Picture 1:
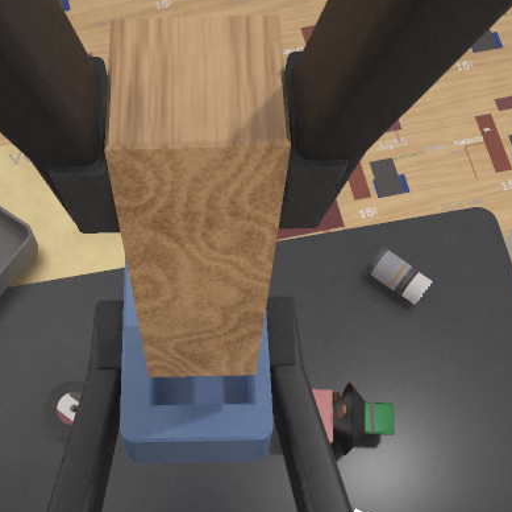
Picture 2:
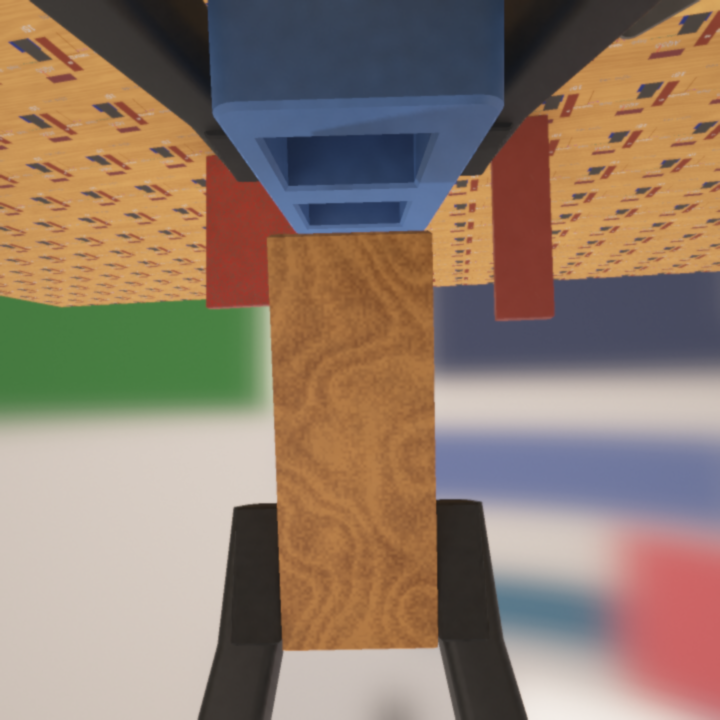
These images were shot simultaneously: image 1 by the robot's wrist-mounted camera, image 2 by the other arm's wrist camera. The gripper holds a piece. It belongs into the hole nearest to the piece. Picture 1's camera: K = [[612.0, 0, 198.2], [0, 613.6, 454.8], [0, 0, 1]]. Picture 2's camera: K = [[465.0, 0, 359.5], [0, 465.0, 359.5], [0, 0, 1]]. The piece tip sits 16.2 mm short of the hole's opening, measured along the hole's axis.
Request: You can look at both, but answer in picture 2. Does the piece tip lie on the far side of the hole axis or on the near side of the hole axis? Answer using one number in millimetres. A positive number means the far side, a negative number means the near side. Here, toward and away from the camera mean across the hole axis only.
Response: 0.0
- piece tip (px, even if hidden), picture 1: (201, 330)
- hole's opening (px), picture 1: (201, 358)
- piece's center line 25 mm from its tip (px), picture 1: (200, 277)
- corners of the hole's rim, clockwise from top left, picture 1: (154, 318), (248, 315), (252, 401), (153, 403)
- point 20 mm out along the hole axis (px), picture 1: (201, 323)
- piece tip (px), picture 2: (351, 245)
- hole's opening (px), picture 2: (349, 167)
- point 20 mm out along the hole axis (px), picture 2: (352, 264)
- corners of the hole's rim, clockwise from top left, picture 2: (261, 140), (433, 135), (414, 186), (288, 190)
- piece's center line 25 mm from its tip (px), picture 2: (354, 364)
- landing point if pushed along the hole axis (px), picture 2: (349, 167)
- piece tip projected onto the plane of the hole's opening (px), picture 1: (201, 358)
